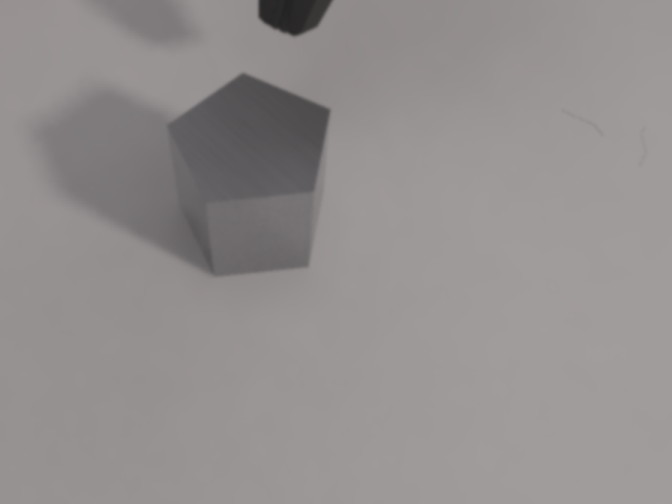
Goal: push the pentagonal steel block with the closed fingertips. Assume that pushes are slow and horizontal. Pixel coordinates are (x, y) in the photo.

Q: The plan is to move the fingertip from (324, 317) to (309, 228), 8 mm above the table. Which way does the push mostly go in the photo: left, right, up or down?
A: up

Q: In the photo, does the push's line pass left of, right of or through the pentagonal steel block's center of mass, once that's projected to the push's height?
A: Right of it

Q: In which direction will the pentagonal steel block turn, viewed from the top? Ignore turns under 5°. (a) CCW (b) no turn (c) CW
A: a
